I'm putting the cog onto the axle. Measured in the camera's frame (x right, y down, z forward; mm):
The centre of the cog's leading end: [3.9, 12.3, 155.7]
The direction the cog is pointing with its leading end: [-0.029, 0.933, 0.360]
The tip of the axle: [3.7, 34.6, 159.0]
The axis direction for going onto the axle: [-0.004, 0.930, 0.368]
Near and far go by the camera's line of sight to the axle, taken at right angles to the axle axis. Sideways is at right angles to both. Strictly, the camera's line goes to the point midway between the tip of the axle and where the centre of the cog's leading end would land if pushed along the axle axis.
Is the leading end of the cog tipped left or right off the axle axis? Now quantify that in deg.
Left, 1°

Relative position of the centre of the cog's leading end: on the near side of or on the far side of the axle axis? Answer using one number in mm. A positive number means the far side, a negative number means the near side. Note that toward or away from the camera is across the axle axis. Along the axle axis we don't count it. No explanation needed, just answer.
5

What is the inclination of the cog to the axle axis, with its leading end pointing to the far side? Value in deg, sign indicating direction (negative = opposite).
-1
